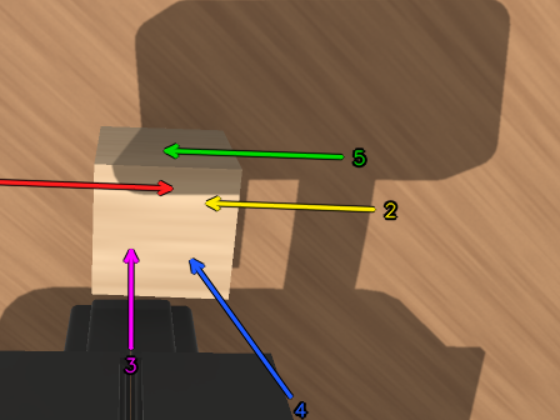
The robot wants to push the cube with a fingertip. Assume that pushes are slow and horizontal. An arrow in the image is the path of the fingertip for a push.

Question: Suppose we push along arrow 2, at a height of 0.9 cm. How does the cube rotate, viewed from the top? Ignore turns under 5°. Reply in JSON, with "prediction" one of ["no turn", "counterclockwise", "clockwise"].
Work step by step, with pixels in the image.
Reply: The push goes from (373, 209) to (208, 203).
In the image, it goes mostly left.
The center of mass is at (160, 207). Projected to the push's height, it's at (160, 200).
The push's line passes through the center of mass.
Pushing left, through the center of mass, slides it with almost no turn.
Answer: {"prediction": "no turn"}
